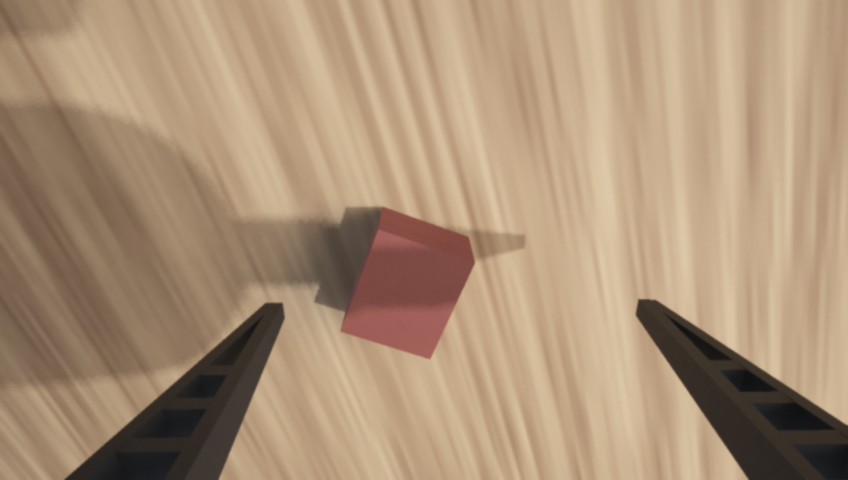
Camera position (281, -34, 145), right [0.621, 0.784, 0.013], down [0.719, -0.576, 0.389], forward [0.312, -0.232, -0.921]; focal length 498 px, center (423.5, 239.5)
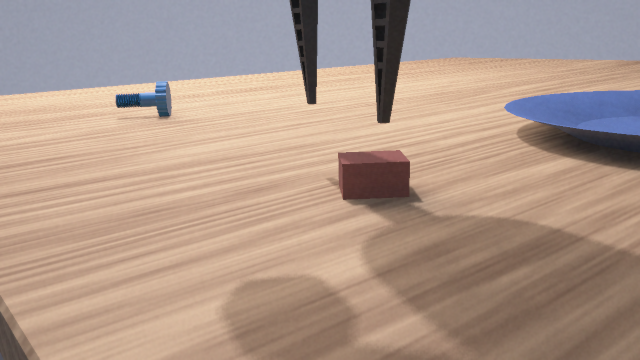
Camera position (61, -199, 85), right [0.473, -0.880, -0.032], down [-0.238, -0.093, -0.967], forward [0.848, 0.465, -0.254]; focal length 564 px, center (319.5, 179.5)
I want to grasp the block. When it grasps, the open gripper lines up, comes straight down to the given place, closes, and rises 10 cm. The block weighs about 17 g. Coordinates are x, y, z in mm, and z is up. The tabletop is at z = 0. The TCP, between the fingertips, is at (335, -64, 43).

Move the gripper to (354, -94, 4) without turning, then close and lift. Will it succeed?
No.
